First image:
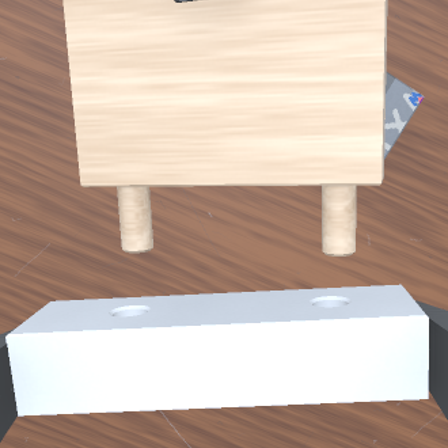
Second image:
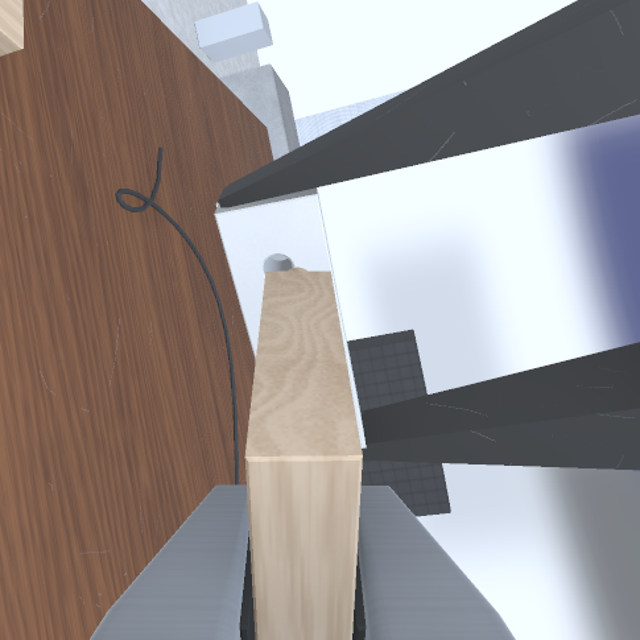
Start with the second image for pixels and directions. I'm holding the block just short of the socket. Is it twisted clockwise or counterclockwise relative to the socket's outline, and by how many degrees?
Clockwise, 11 degrees.
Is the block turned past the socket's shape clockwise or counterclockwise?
clockwise
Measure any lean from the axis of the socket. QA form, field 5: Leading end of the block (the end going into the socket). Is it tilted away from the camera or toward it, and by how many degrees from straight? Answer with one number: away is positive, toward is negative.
2°
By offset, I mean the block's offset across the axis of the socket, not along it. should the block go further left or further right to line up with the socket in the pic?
further left
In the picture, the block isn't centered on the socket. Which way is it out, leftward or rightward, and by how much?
Rightward, 1.0 mm
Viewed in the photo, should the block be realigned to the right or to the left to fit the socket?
Left
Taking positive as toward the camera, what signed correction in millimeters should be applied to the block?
-2.3 mm
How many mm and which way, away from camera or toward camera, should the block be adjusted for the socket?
2.3 mm away from the camera.
